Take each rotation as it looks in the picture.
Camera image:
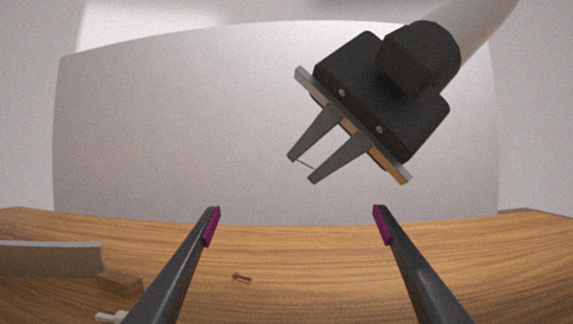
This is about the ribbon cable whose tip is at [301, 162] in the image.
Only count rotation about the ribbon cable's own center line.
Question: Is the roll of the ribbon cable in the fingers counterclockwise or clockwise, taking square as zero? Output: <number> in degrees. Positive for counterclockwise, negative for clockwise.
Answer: 18
